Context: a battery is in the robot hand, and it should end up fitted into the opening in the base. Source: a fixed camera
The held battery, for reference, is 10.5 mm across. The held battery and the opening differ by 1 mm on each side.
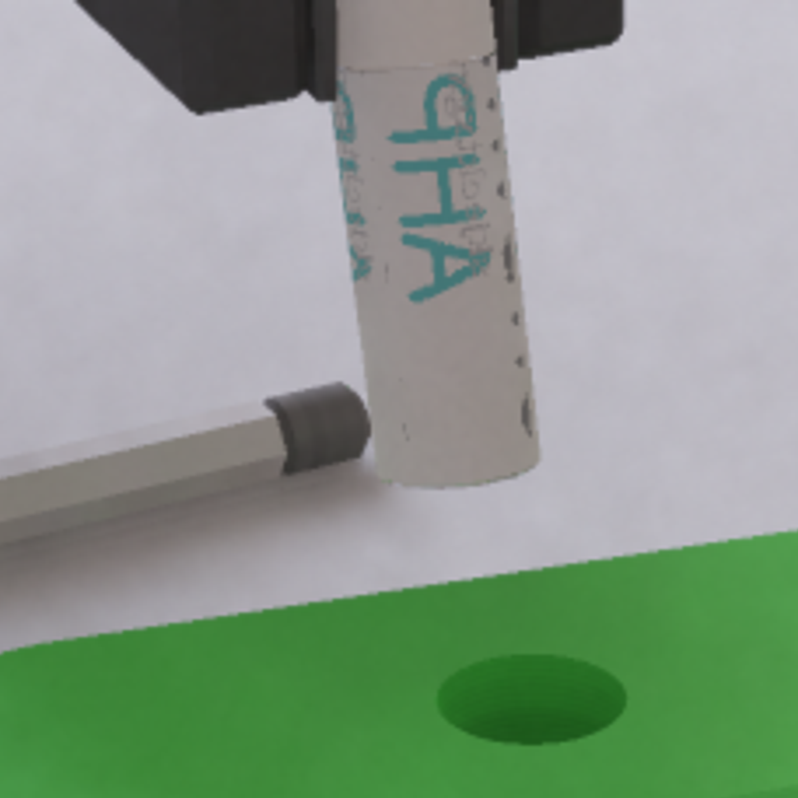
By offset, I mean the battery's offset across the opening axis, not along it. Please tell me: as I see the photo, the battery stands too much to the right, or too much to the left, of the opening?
Too much to the left
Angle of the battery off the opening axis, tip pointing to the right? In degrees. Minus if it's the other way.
5
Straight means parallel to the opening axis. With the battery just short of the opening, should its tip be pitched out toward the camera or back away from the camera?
Back away from the camera
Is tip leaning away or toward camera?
toward
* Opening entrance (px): (532,698)
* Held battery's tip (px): (459,471)
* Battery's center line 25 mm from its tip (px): (413,78)
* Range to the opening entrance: 29.3 cm
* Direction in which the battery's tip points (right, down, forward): [0.05, 0.93, 0.36]
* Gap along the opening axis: 16 mm
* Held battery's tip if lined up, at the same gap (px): (526,475)
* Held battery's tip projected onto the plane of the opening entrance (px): (467,695)
